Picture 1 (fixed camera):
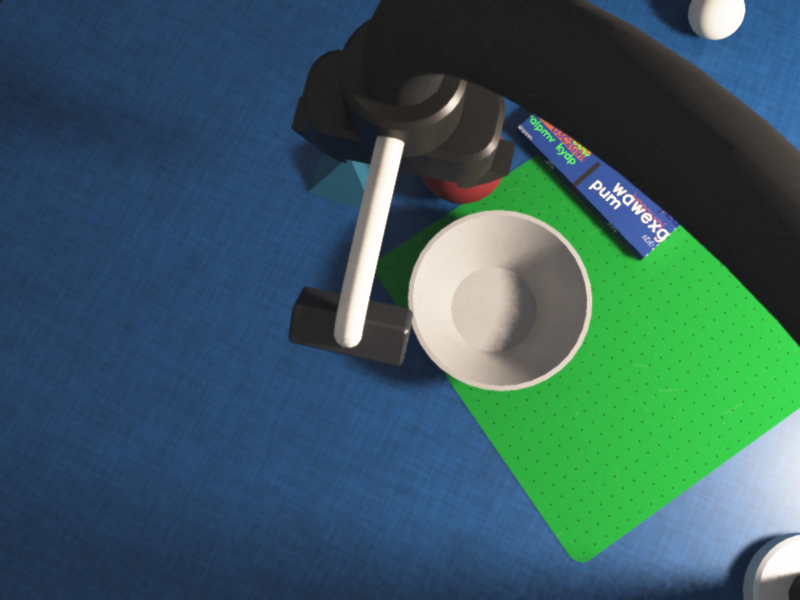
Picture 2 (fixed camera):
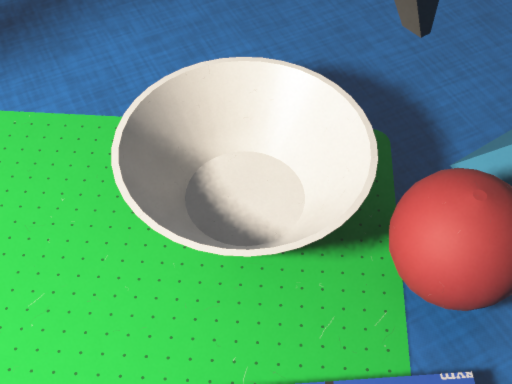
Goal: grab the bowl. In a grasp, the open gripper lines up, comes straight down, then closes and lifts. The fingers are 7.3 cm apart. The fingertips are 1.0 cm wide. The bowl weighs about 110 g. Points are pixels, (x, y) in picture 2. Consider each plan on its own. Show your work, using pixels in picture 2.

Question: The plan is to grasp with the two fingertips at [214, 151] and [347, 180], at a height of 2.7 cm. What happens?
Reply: Way in: a finger hits the bowl at [365, 154].
Answer: A finger hits the bowl on the way in.

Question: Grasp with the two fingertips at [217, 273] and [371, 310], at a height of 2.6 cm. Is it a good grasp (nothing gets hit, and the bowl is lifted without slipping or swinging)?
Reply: Way in: a finger hits the bowl at [213, 246].
Answer: No.
